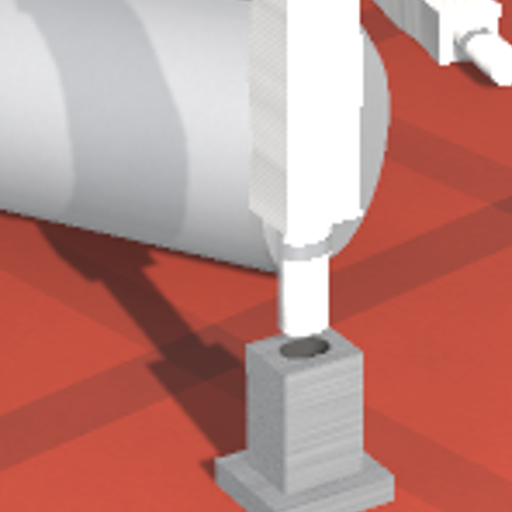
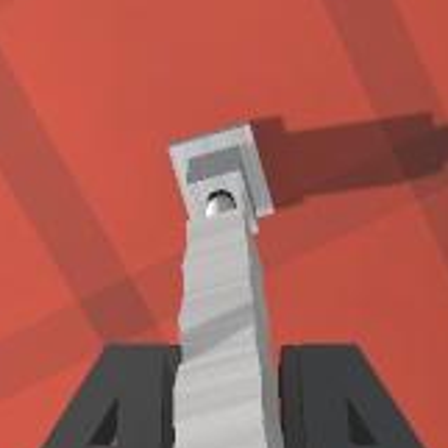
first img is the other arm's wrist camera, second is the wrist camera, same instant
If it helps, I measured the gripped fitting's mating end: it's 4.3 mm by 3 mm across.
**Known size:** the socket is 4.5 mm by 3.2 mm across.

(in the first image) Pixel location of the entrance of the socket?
(304,348)
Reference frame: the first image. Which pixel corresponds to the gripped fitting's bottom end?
(303,326)
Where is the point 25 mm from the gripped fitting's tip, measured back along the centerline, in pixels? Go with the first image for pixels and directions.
(305,51)
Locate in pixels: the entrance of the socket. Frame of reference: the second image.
(222,208)
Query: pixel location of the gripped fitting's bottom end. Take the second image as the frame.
(223,214)
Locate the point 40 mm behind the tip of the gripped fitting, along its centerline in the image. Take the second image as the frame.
(229,377)
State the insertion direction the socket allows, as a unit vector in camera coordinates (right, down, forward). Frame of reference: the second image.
[0.00, -0.30, 0.95]
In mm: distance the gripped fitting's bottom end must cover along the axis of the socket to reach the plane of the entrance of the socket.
2.1 mm
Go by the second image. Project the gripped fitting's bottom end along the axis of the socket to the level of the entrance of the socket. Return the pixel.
(223,208)
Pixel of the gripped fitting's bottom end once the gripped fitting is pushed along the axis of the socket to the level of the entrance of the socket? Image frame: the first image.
(303,348)
